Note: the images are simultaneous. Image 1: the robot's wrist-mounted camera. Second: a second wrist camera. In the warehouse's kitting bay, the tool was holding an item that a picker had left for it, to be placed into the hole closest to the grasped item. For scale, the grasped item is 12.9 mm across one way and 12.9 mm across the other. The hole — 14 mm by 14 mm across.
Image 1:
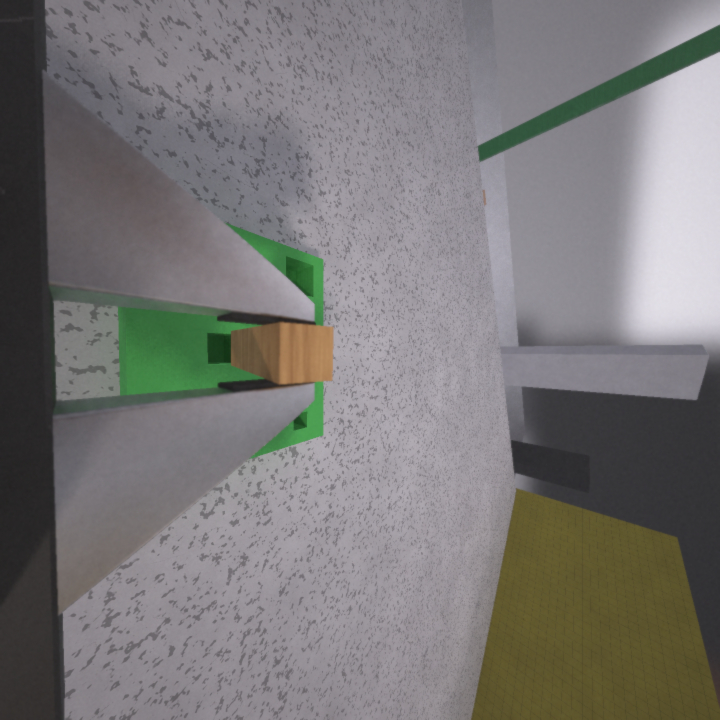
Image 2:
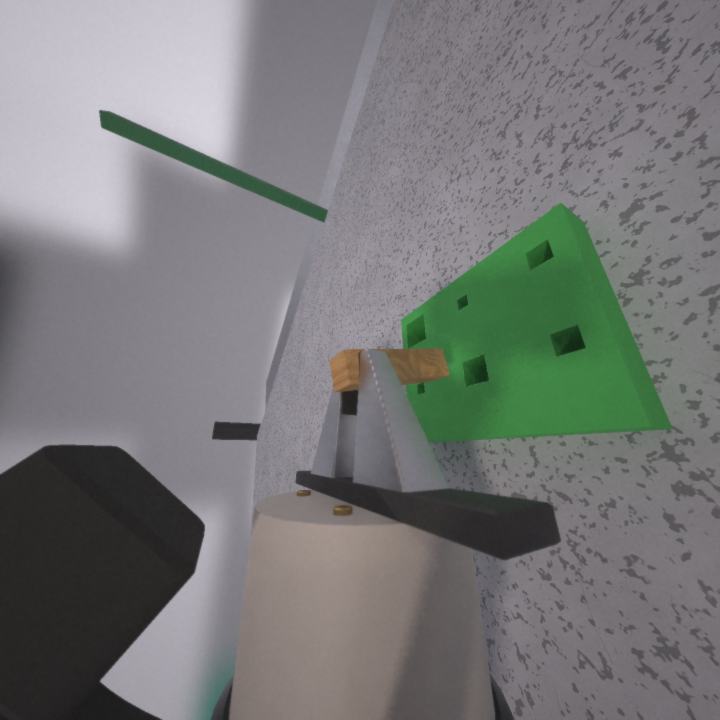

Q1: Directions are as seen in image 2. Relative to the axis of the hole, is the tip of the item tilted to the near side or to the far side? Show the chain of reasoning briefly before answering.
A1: If it were straight, the item would be seen about 47° from end-on
It's seen about 41° from end-on
Its back end leans 47 - 41 = 6° to the near side, so its tip points to the far side
Answer: Far side
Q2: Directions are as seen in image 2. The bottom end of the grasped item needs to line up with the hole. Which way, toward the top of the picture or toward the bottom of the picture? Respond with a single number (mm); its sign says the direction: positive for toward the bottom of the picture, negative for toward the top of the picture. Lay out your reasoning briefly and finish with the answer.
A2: Tip at (435, 365), hole at (474, 371)
Gap along the axis ≈ 28.0 mm
Pushed straight in, it lands at (475, 373)
Its miss has a component of 2.5 px toward the bottom of the picture
Scale that way ≈ 1.88 px/mm
Offset = 2.5 / 1.88 = 1.3 mm
Answer: -1.3
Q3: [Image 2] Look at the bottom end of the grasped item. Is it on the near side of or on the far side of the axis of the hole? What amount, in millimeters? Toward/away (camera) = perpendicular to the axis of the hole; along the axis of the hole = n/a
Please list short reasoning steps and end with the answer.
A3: Image 2: tip at (435, 365), hole at (474, 371)
Image 1: tip at (249, 348), hole at (224, 348)
Let g be the gap along the axis, d the offset away from image 2's camera, and s the offset downward in image 2
s ≈ 1.3 mm
In image 2 it looks 17.1 mm out along the axis: 0.63 g + 0.78 d - 0.01 s = 17.1
In image 1 it looks 0.0 mm across the axis (down is positive): -0.89 d - 0.46 s = 0.0
Solving: g = 28.0 mm, d = -0.7 mm
Answer: 0.7 mm to the near side
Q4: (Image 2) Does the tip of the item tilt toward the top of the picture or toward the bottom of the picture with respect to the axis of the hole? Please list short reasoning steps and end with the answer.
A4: Tip at (435, 365)
50 mm back along its center line: (344, 371)
If it were straight, that would be at (340, 346)
The difference has a component of 22.5 px toward the bottom of the picture
At about 2.59 px/mm, that's 22.5 / 2.59 = 8.7 mm
Its back end leans asin(8.7 / 50) = 10° that way, so its tip points toward the top of the picture
Answer: Up
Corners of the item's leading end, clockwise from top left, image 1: (231, 330), (266, 332), (266, 364), (231, 365)
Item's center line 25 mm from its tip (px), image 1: (269, 350)
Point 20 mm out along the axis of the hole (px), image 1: (243, 348)
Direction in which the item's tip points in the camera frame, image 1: [-0.60, -0.06, 0.80]
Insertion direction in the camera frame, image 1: [-0.76, -0.02, 0.65]
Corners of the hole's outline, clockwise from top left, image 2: (462, 362), (483, 354), (488, 380), (465, 386)
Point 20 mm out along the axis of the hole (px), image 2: (447, 365)
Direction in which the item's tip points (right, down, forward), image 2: [0.85, -0.03, 0.53]
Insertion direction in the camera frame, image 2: [0.88, 0.16, 0.44]
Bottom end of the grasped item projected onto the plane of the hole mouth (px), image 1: (221, 348)
